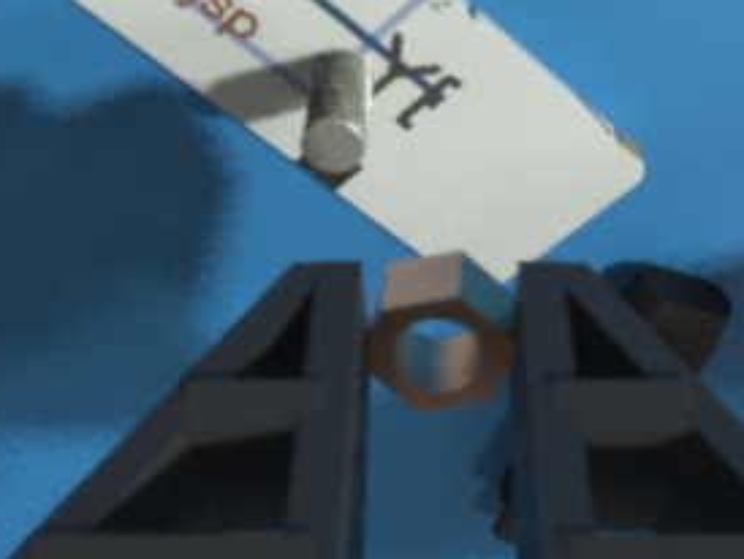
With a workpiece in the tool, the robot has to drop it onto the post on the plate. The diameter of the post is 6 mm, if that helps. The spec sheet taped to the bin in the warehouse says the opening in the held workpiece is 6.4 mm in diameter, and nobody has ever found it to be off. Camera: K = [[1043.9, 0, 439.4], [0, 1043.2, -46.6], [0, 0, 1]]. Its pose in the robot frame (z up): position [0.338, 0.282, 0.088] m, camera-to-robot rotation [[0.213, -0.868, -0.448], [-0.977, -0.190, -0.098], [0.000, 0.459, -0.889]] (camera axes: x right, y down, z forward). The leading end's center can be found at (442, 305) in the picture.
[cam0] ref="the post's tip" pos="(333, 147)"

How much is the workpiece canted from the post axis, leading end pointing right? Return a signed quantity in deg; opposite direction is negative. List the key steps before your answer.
Leading end at (442, 305)
10 mm back along its center line: (433, 412)
If it were straight, that would be at (442, 420)
The difference has a component of 9.9 px left
At about 15.3 px/mm, that's 9.9 / 15.3 = 0.6 mm
Its tail end leans asin(0.6 / 10) = 3° that way, so its leading end points right
Answer: +3
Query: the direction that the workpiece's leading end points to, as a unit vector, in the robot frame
[-0.06, -0.07, -1.00]
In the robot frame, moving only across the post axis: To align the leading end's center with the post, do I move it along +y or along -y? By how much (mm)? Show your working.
Move right ≈ -9.6 mm, along [0.14, -0.99, 0.00]
Move farther from the camera ≈ -0.4 mm, along [-0.99, -0.14, 0.00]
y: -9.6 × -0.99 + -0.4 × -0.14 = 9.6 mm
Answer: 9.6 mm +y
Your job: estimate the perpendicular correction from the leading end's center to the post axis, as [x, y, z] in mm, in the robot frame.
[-0.9, 9.6, 0.0]
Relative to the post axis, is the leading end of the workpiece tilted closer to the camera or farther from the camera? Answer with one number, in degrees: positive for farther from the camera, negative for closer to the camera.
+4
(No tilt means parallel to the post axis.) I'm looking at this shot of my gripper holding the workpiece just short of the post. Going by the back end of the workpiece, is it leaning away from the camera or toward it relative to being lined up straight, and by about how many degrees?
Toward the camera, 4°
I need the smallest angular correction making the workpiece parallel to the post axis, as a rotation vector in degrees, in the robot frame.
[4, -3, 0]
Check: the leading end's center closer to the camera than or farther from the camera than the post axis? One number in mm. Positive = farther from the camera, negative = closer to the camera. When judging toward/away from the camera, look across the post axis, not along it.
+0.4
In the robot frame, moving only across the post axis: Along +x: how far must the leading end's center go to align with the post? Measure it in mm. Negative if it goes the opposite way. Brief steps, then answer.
Move right ≈ -9.6 mm, along [0.14, -0.99, 0.00]
Move farther from the camera ≈ -0.4 mm, along [-0.99, -0.14, 0.00]
x: -9.6 × 0.14 + -0.4 × -0.99 = -0.9 mm
Answer: -0.9
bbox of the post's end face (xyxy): [300, 120, 366, 173]
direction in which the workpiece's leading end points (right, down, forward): [0.06, -0.39, 0.92]
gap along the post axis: 17.2 mm
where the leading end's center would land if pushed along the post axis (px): (442, 157)
